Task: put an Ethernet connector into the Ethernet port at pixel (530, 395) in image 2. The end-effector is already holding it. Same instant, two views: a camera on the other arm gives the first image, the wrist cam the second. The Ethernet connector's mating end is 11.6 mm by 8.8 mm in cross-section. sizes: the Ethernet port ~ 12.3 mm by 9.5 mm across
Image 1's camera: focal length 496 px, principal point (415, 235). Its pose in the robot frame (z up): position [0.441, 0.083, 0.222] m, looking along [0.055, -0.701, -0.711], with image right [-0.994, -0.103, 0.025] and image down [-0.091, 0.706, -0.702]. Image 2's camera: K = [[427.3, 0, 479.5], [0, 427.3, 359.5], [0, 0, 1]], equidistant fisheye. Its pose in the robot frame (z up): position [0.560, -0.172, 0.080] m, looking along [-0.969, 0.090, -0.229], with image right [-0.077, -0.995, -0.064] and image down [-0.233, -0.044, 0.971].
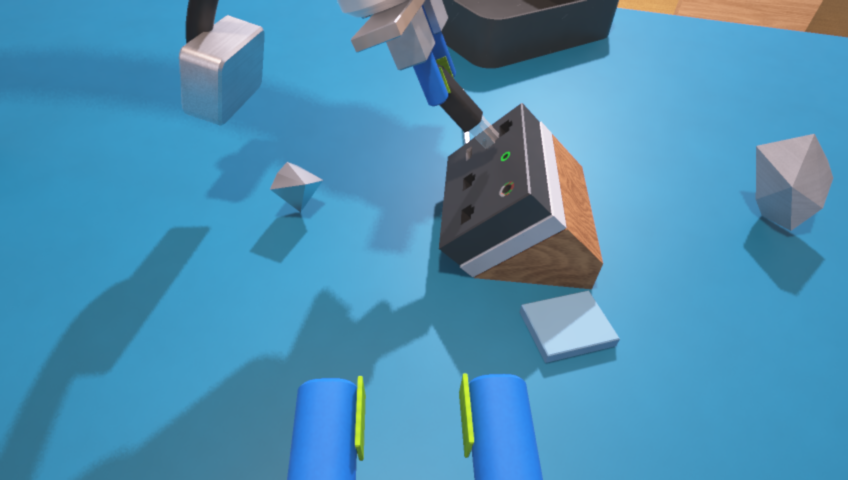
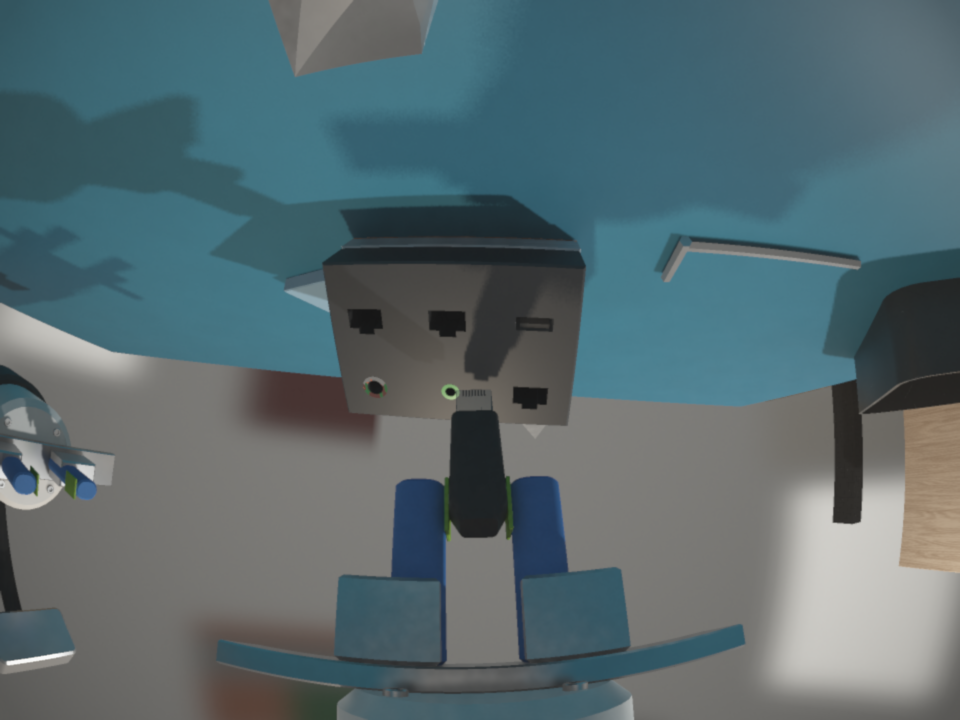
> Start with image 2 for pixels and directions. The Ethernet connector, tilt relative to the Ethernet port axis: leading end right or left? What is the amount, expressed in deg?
8° left

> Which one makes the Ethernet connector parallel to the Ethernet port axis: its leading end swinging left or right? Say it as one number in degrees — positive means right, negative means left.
+8

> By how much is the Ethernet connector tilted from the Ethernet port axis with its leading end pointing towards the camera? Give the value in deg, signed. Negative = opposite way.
-1

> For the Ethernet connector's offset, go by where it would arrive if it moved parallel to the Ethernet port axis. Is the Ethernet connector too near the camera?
Yes

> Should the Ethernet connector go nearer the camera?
No

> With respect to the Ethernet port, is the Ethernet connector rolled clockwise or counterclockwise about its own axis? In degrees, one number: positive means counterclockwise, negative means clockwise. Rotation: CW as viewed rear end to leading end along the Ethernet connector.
0

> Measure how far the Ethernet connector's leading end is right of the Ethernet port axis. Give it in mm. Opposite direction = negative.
-19
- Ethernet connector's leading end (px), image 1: (491, 141)
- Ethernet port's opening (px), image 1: (504, 128)
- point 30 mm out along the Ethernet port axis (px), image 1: (471, 94)
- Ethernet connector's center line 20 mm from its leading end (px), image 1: (468, 116)
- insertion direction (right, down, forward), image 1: [0.71, 0.55, 0.45]
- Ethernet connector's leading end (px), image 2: (473, 397)
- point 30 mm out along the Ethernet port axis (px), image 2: (529, 452)
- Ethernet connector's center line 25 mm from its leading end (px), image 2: (475, 446)
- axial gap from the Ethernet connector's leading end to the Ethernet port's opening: 8 mm
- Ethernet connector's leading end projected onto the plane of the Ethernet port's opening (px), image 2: (476, 384)
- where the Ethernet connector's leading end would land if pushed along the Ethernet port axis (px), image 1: (500, 150)
